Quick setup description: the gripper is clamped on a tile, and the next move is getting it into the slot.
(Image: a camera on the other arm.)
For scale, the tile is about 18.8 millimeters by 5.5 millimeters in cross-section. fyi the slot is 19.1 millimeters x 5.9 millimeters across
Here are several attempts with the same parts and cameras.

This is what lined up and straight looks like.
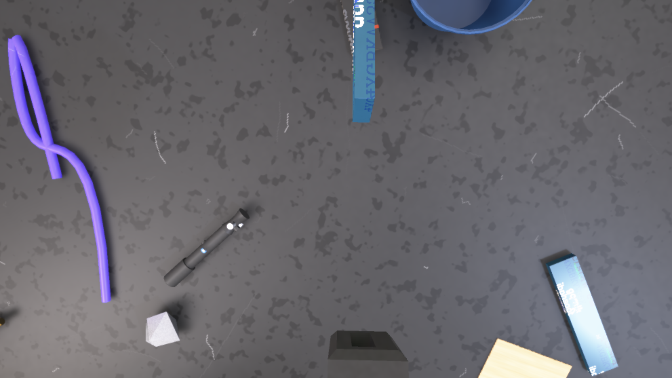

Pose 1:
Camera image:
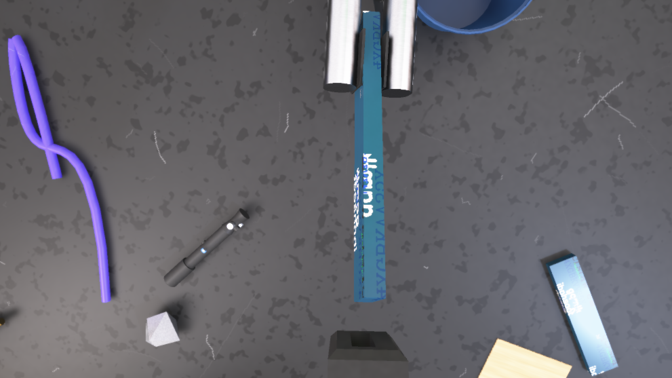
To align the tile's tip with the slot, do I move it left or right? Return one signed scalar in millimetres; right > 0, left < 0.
-1.8
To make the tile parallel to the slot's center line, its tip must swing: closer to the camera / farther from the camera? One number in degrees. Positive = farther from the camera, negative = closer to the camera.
8
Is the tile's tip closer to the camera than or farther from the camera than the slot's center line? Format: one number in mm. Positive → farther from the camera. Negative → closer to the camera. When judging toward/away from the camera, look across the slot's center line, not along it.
0.8
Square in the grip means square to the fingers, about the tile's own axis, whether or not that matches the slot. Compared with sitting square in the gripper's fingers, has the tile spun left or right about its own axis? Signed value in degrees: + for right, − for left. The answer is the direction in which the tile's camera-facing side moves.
-6
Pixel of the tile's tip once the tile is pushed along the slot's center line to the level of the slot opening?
[368, 338]
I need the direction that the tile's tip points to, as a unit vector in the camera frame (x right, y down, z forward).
[-0.02, 0.95, -0.31]

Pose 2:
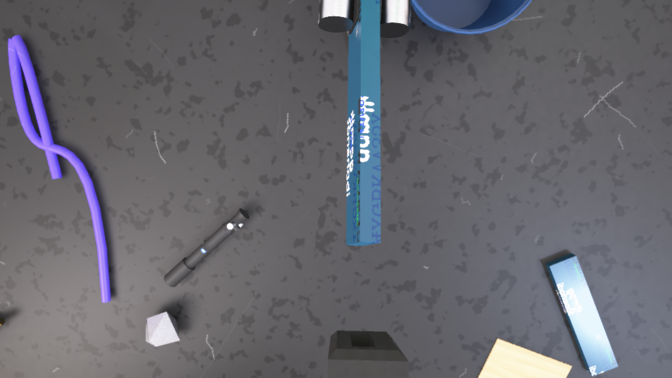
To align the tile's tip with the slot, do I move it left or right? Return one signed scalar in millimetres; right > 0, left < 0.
0.0
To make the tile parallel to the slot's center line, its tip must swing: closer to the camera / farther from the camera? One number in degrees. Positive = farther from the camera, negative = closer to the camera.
0
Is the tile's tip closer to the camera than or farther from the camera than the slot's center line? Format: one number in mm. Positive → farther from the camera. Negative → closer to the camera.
0.0
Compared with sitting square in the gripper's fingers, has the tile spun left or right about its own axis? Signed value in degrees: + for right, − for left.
0
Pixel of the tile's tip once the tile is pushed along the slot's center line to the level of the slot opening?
[361, 339]
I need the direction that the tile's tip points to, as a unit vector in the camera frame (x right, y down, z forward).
[-0.02, 0.98, -0.17]

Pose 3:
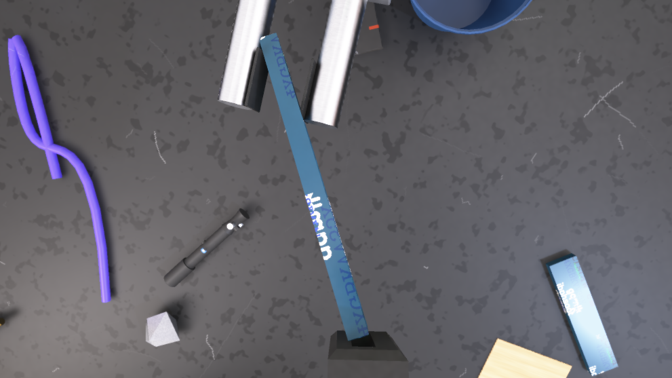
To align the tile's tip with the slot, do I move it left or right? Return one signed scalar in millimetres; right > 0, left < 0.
0.9
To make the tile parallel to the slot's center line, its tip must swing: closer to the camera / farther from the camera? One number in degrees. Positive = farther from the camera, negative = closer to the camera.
1
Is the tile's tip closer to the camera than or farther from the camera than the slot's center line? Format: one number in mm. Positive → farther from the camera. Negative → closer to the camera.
3.0
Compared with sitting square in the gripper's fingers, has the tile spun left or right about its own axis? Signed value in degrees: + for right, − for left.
-1
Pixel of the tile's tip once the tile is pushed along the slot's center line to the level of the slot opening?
[358, 337]
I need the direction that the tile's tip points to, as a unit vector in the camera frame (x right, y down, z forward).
[0.29, 0.93, -0.21]

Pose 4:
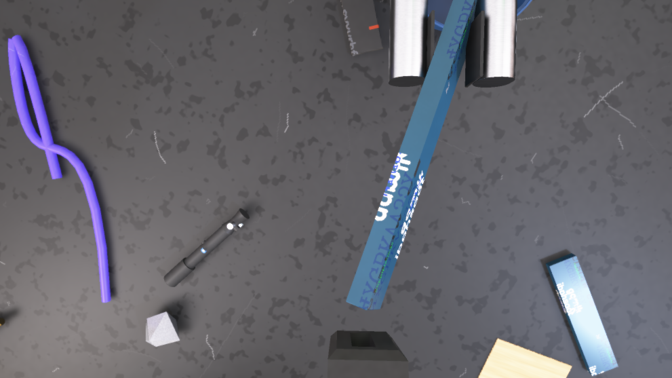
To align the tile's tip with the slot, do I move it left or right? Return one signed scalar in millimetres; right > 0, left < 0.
-0.6
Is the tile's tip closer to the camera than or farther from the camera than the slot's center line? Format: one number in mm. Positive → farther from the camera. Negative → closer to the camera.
-4.6
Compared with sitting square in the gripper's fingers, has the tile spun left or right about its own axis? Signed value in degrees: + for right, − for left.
-16
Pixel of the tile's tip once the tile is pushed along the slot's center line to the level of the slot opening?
[364, 342]
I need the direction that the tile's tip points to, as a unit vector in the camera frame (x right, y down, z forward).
[-0.35, 0.92, -0.15]
